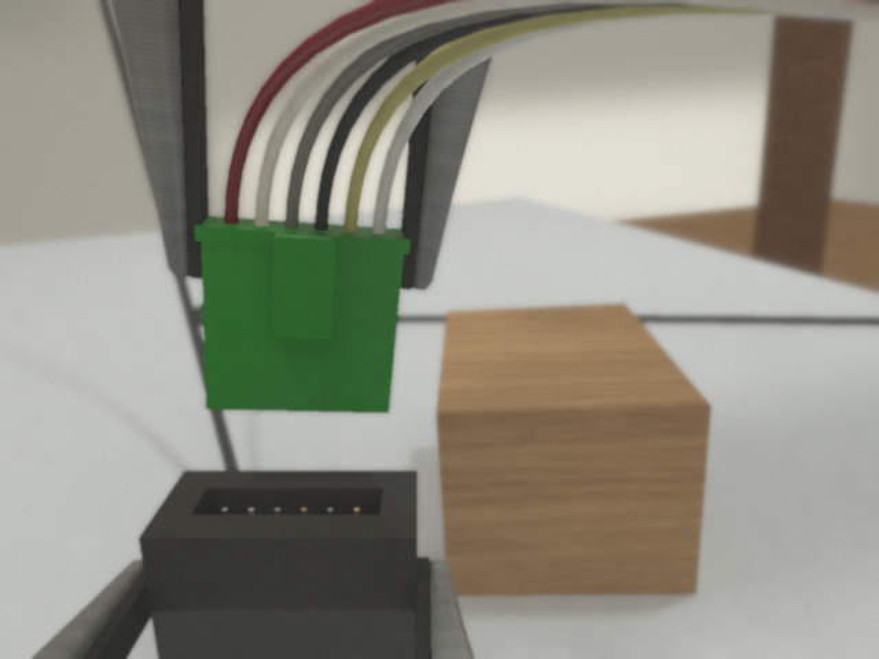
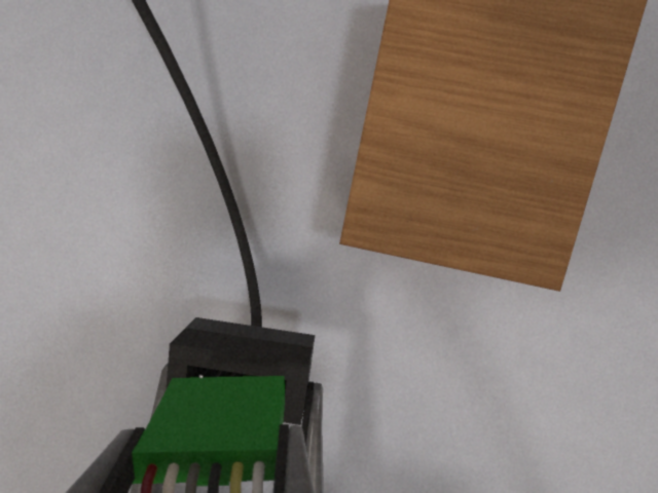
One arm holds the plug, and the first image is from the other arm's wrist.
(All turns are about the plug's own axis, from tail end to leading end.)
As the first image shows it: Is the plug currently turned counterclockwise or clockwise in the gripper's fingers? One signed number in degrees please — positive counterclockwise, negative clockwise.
0.0
